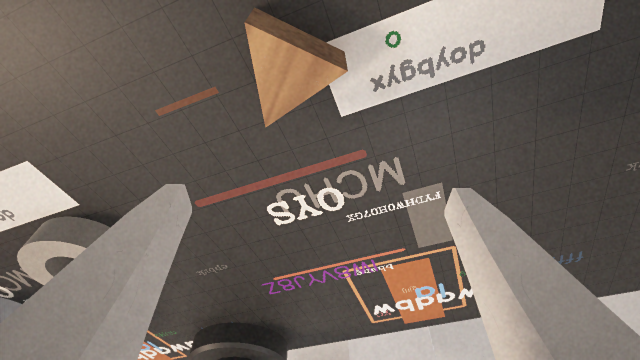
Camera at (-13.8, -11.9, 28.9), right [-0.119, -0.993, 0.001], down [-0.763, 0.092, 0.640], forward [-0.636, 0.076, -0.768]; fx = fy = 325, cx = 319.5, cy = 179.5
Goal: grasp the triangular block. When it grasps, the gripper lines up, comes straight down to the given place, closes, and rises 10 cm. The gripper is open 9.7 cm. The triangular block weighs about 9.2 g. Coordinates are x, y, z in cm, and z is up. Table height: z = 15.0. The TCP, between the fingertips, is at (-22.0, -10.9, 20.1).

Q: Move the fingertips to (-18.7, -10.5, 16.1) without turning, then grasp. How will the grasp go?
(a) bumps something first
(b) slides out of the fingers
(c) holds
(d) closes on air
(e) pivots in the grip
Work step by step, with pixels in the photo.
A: Open fingertips: (178, 68) and (420, 73)
Their height above the table: 1.1 cm
Way in: clear.
The fingers overlap it by 1.0 cm from their tips.
Width at the pads: 3.4 cm
Once gripped, the pads press on it head-on.
Weight: about 9.2 g
Center of mass: (288, 66), 0.5 cm horizontally from the middle of where it's gripped
The pads can hold that.
Answer: c
